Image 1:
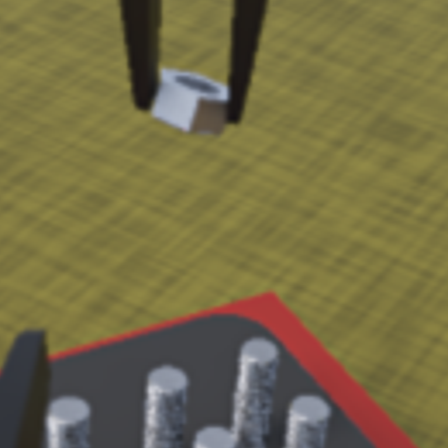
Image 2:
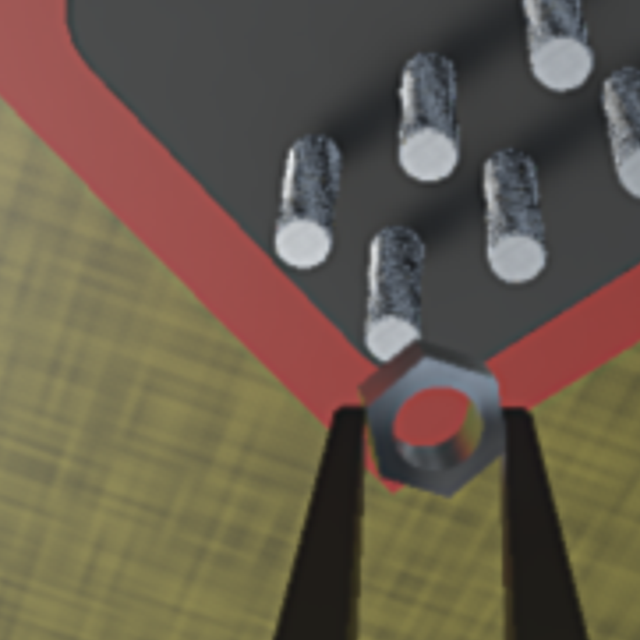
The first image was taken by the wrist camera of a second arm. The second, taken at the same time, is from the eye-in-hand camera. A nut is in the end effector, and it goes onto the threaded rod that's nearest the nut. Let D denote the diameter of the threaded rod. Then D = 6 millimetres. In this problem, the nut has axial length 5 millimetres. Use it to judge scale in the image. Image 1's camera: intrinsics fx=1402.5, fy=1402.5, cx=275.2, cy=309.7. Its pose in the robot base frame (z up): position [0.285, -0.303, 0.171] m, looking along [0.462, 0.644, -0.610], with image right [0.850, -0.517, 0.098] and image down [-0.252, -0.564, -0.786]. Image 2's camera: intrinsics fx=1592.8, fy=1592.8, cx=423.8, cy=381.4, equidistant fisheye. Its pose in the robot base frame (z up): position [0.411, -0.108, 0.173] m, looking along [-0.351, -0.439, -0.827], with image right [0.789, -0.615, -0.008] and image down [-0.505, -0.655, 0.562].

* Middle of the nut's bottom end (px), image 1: [186, 120]
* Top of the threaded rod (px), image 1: [167, 378]
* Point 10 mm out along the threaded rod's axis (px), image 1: [171, 327]
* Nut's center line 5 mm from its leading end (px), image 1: [197, 85]
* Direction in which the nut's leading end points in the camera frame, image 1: [-0.30, 0.88, 0.37]
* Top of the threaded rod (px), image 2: [428, 156]
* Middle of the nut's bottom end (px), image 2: [425, 405]
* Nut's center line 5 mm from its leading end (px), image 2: [437, 428]
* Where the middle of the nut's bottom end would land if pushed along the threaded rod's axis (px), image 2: [429, 146]
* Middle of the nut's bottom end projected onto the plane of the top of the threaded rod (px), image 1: [169, 374]
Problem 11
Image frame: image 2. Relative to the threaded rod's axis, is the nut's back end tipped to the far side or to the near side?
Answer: Near side
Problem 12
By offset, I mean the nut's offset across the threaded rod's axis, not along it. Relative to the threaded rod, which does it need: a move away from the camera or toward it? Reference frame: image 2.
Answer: away
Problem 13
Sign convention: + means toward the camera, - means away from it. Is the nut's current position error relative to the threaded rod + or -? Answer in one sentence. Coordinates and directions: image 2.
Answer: The error is +.
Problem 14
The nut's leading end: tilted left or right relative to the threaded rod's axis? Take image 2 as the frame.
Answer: Left
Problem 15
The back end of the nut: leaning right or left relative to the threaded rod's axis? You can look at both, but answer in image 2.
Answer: Right
